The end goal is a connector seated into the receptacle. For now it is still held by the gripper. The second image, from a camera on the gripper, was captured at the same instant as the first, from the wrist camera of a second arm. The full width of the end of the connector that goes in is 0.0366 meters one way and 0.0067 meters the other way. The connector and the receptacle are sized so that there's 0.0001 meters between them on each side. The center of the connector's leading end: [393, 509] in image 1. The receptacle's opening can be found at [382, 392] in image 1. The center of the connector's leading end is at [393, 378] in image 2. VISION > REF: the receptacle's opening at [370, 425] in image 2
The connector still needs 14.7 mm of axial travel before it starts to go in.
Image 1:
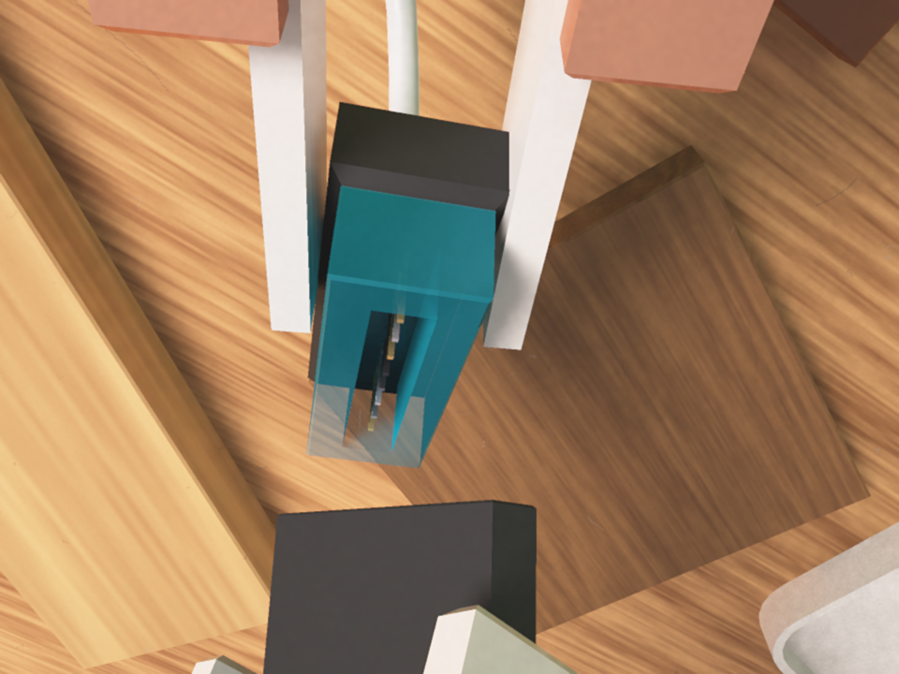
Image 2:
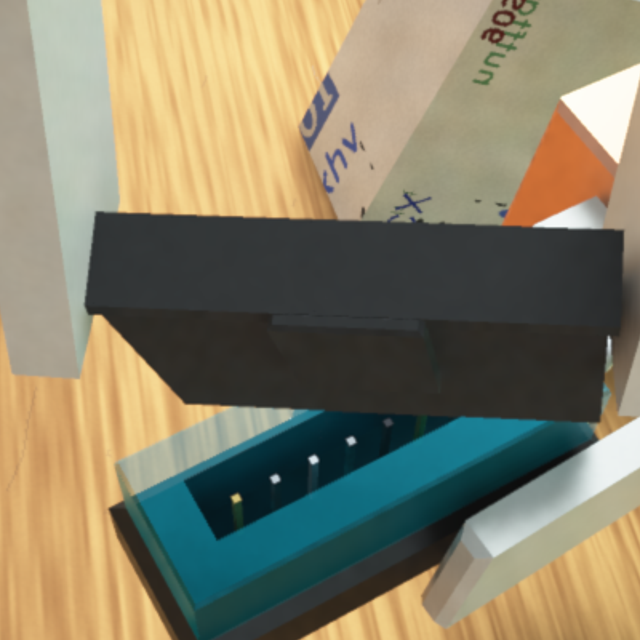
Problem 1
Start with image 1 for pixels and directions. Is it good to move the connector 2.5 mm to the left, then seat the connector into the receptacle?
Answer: Not yet. Swing the connector's tail end 2° to the left and 14° nearer to the camera, pivoting on its leading end. Twist it 35° anticlockwise, as seen from its tail end. Then make that move, and guide it straight in.
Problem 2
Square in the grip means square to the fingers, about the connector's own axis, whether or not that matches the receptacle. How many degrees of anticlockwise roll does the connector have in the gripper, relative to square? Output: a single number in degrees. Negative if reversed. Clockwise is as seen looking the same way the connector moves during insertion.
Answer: -1
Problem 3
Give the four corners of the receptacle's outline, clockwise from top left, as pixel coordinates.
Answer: [371, 310], [437, 319], [391, 453], [342, 447]
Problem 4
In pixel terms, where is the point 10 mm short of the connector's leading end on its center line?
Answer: [388, 601]
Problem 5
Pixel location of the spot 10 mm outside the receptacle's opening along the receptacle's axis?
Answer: [375, 468]
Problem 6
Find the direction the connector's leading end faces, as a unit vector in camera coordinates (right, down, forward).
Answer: [0.03, -0.96, 0.29]
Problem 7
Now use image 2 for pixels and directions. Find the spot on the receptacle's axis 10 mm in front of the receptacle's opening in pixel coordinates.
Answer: [375, 379]
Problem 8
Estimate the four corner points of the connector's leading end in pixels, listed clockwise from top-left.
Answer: [194, 333], [603, 350], [600, 424], [185, 405]
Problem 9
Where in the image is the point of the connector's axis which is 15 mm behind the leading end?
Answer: [371, 322]
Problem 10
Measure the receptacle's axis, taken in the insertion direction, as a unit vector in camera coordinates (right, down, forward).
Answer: [-0.11, 0.44, 0.89]
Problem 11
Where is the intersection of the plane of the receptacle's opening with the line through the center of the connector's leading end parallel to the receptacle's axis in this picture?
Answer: [384, 445]
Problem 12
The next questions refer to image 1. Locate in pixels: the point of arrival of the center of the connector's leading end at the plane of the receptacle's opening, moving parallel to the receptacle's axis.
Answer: [403, 395]
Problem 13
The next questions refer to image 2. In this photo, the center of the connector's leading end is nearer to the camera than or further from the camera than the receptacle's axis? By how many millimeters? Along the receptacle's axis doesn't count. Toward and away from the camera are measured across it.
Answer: 2.0 mm nearer
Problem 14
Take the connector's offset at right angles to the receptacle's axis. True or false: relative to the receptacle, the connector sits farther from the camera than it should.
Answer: False
